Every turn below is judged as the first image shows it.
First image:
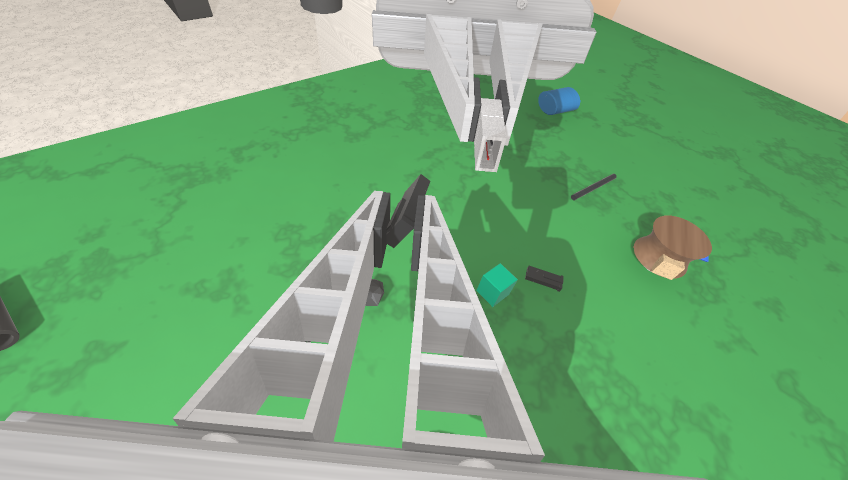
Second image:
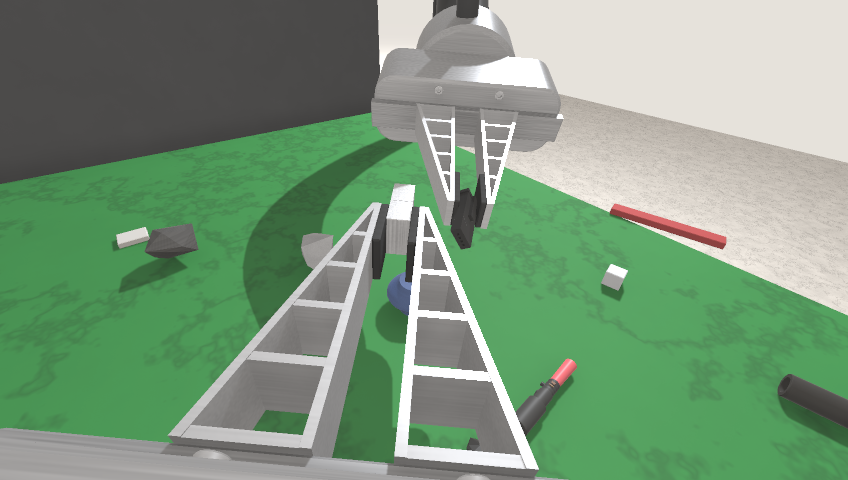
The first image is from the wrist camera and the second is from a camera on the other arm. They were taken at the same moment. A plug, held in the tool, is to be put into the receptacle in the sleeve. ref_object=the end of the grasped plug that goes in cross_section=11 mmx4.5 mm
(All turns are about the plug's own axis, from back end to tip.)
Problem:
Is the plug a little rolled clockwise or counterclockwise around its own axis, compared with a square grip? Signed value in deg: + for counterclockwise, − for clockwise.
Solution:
-31
